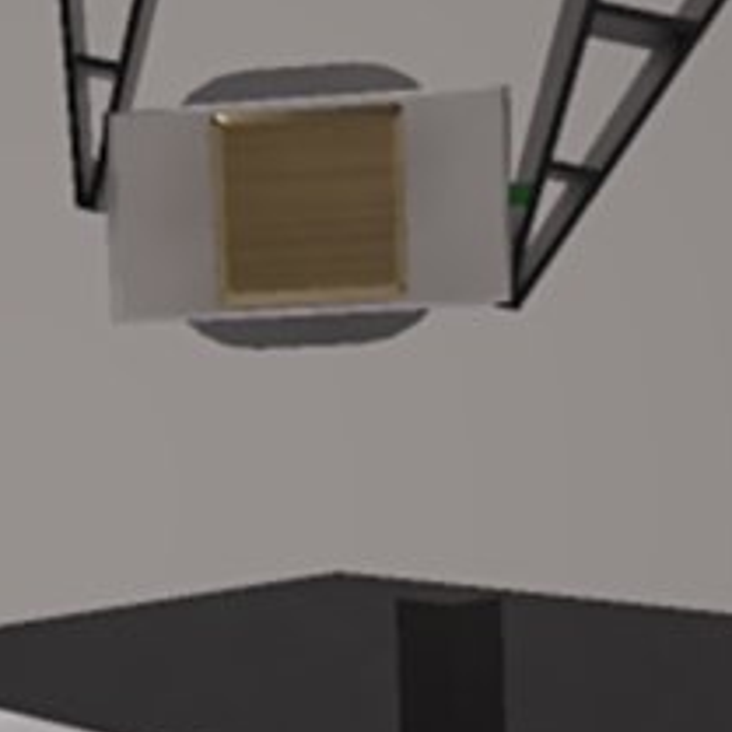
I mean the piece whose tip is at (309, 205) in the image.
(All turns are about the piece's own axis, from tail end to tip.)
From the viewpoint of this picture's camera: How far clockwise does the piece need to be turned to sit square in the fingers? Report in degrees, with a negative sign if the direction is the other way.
16.4
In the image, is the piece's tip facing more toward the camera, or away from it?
toward
